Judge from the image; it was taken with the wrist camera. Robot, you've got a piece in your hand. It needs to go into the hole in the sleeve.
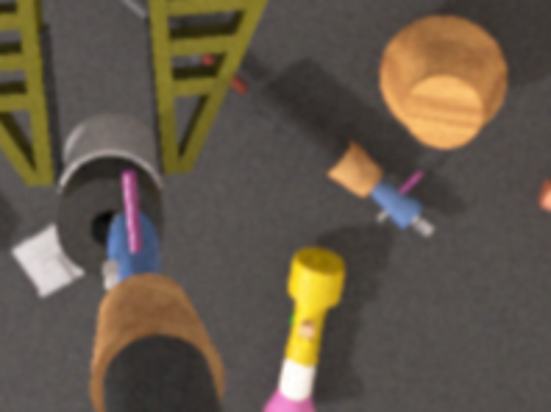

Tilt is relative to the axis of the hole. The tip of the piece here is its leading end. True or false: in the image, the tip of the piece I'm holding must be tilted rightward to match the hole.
True
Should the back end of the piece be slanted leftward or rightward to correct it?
It should be slanted leftward.
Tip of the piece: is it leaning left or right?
Left.
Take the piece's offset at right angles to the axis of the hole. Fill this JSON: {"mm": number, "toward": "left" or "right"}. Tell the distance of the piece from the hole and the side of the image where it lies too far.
{"mm": 3, "toward": "right"}
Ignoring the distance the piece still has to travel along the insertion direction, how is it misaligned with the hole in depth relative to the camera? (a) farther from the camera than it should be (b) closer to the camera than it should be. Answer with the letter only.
b
